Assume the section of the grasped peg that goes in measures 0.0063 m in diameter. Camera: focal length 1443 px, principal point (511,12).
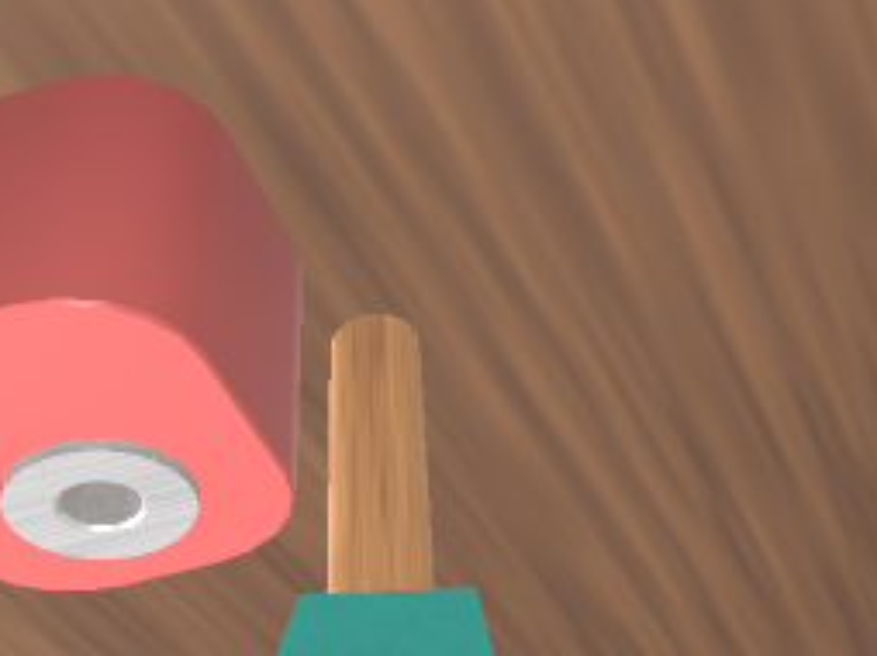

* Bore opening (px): (100,507)
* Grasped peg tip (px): (375,344)
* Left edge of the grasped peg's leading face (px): (331,342)
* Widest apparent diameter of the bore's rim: 83 px
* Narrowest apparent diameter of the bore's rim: 45 px
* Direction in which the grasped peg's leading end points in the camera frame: [-0.10, -0.49, 0.87]
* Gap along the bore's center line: 2 mm
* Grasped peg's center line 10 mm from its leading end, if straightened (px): (377,464)

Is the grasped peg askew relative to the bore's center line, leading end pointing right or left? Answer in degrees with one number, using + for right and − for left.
1

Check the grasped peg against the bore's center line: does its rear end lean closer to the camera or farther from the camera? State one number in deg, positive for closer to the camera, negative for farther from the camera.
10

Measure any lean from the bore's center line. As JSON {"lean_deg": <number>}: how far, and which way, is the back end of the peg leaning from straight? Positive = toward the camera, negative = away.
{"lean_deg": 10}

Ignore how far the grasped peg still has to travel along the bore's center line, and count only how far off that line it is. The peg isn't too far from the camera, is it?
No, it isn't.

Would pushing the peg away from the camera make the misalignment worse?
No

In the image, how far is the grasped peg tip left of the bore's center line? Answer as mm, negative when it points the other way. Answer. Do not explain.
-20

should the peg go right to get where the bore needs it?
no
